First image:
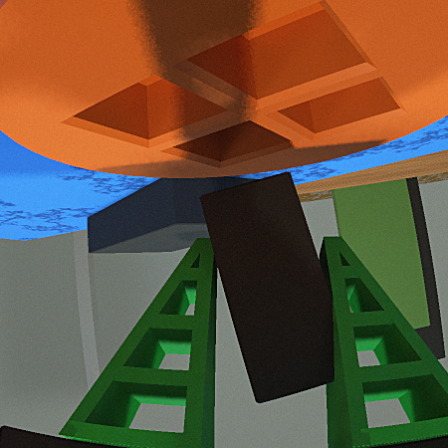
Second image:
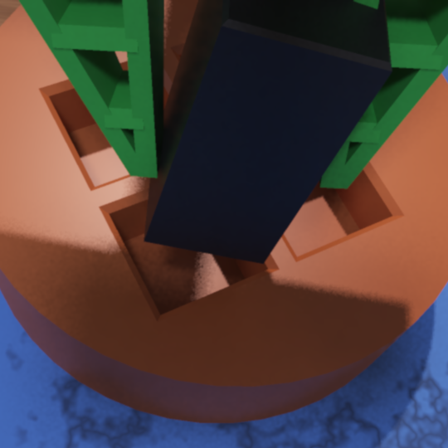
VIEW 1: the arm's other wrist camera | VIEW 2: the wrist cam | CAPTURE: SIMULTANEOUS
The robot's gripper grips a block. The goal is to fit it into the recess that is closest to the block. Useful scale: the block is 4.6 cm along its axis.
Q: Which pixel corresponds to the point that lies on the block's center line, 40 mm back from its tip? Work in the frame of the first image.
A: (294, 360)
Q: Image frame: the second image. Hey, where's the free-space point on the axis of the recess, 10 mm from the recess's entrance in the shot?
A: (194, 211)
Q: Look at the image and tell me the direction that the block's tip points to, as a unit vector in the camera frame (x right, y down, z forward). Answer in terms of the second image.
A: [-0.29, 0.43, 0.86]
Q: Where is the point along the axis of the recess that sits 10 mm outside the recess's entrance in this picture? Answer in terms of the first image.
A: (237, 187)
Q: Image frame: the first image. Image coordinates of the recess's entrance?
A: (232, 148)
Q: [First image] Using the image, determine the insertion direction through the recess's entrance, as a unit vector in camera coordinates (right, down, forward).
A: [-0.12, -0.95, 0.28]
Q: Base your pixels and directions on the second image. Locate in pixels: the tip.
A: (206, 204)
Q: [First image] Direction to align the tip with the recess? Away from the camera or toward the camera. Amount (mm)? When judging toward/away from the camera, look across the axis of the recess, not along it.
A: 0 mm
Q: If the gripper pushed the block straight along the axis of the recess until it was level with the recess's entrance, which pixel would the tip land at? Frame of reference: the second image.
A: (199, 238)
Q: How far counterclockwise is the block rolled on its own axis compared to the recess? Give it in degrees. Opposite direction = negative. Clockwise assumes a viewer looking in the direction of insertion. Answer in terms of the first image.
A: -31
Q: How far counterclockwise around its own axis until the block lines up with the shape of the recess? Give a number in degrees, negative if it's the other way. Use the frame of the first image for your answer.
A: 31
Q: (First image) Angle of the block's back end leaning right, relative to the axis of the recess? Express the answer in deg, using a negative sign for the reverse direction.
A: 9
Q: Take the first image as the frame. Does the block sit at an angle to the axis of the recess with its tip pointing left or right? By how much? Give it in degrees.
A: left, 9 deg
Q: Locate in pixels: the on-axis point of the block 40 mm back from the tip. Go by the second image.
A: (291, 21)
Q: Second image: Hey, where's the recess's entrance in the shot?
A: (189, 238)
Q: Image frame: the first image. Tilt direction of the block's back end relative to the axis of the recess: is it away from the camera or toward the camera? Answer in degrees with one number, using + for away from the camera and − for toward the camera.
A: -6
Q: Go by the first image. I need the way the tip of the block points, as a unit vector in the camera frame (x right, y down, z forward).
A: [-0.27, -0.89, 0.36]
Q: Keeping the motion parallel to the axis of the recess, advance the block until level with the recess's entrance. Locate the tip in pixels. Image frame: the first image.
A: (240, 146)
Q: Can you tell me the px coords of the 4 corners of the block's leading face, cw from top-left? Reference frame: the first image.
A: (201, 194), (286, 171), (283, 196), (212, 216)
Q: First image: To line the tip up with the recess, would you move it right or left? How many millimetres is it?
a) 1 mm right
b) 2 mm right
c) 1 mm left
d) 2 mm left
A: d
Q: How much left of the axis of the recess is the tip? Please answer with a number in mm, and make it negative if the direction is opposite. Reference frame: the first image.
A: -2
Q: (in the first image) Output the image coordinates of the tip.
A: (246, 196)
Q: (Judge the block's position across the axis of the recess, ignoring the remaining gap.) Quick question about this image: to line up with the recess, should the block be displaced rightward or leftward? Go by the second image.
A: It should be displaced leftward.
